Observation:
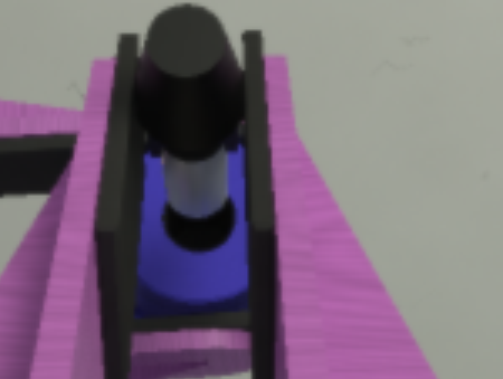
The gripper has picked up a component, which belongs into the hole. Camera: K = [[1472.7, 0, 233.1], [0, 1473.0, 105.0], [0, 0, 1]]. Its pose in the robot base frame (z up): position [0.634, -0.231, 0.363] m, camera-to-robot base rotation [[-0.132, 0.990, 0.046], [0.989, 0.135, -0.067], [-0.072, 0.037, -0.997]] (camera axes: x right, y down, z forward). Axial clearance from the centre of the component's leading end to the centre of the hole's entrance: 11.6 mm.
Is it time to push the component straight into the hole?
Yes. It's lined up and straight, so guide it straight in.
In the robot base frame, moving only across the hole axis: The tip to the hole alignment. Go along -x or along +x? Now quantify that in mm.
0 mm
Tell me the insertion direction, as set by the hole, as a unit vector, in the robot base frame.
[0.42, -0.01, -0.91]
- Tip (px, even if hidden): [197, 188]
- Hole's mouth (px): [199, 216]
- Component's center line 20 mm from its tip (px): [192, 130]
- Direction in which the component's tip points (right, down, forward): [0.00, 0.38, 0.92]
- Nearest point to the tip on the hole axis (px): [197, 188]
